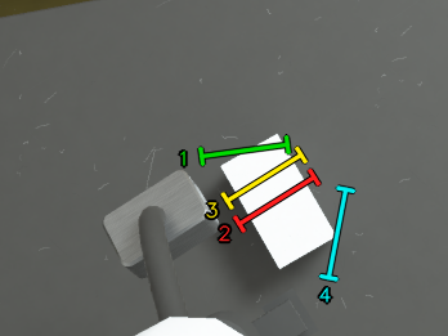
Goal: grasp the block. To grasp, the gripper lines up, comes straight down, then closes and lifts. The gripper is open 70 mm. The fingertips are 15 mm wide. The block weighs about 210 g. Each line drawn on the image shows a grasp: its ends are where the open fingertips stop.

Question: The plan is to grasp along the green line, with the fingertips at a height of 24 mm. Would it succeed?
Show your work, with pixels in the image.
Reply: Open fingertips: (201, 156) and (287, 144)
Way in: clear.
The fingers overlap it by 27 mm from their tips.
They meet a corner or a slope.
That's too steep for friction to hold.
Answer: No
